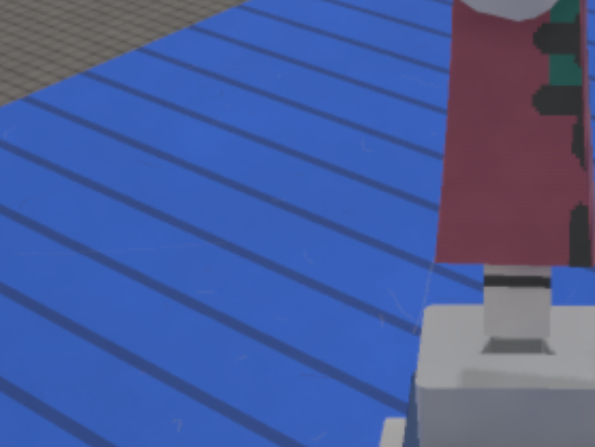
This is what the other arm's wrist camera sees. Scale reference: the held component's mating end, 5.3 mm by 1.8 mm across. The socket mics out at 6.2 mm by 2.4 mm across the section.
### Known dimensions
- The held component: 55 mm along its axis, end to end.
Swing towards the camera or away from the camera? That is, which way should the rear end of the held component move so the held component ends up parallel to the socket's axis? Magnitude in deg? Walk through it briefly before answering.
If it were straight, the held component would be seen about 56° from end-on
It's seen about 77° from end-on
Its rear end leans 77 - 56 = 21° away from the camera, so its leading end points towards the camera
So: Towards, 21°

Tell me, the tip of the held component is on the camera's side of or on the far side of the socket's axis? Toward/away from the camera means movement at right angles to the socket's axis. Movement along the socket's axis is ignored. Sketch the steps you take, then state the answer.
Leading end at (518, 334), socket at (516, 344)
Gap along the axis ≈ 4.0 mm
Pushed straight in, it lands at (517, 375)
Its miss has a component of 30.3 px towards the camera
Scale that way ≈ 6.93 px/mm
Offset = 30.3 / 6.93 = 4.4 mm
So: Camera's side

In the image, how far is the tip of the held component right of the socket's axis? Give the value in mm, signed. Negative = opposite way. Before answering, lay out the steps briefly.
Leading end at (518, 334), socket at (516, 344)
Gap along the axis ≈ 4.0 mm
Pushed straight in, it lands at (517, 375)
Its miss has a component of 1.6 px right
Scale that way ≈ 12.03 px/mm
Offset = 1.6 / 12.03 = 0.1 mm
So: 0.1

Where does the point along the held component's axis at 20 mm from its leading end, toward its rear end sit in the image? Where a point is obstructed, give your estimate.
(520, 68)

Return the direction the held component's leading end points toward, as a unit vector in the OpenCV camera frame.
[0.00, 0.95, 0.32]

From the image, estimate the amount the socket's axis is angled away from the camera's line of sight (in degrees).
56°

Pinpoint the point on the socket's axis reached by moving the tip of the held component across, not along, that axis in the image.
(516, 304)

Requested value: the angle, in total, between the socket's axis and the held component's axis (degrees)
21°
